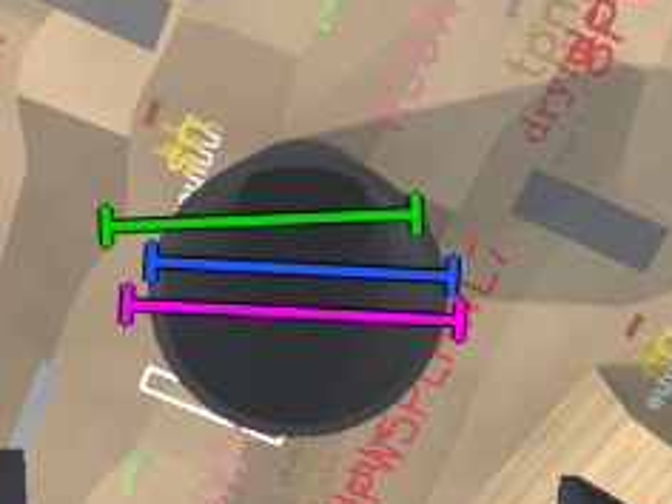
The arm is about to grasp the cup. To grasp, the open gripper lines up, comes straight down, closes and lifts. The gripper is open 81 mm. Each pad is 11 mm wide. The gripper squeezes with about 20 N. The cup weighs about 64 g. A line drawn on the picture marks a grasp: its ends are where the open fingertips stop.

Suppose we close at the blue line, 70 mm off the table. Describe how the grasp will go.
It's held firmly, and lifts cleanly.
